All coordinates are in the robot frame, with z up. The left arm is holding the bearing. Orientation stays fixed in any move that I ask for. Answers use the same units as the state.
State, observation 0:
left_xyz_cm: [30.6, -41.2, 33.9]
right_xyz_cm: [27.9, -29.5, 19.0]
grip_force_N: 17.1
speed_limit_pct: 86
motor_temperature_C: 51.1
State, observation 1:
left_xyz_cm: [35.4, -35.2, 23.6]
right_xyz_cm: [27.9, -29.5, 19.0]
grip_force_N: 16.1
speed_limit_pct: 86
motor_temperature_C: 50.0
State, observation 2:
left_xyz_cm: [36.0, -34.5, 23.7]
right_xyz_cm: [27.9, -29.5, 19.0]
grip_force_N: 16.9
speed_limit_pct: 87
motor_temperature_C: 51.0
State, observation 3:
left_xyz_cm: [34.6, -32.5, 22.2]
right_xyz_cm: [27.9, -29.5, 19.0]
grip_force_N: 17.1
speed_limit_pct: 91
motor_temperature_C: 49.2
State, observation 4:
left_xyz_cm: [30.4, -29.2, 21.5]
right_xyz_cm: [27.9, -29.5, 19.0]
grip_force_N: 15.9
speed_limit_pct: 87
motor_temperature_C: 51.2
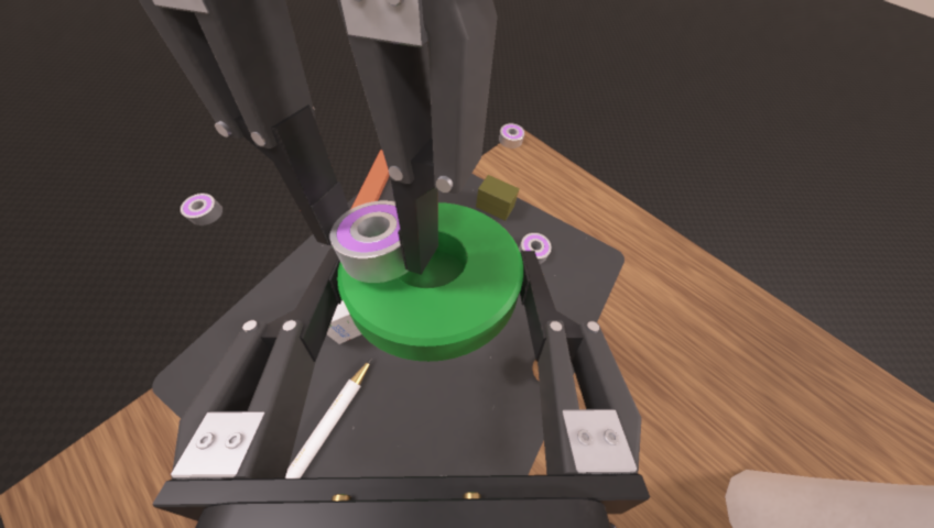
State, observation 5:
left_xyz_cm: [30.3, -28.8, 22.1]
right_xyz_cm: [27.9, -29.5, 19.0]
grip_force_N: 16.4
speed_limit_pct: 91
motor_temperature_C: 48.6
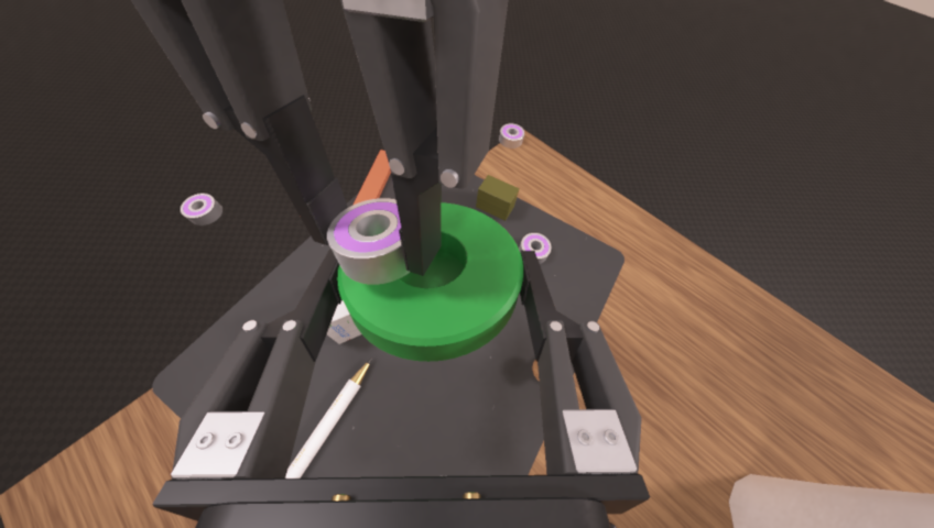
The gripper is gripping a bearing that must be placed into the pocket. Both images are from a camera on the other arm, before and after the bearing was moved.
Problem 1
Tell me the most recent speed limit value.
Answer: 91%

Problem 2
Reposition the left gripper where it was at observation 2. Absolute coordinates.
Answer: [36.0, -34.5, 23.7]
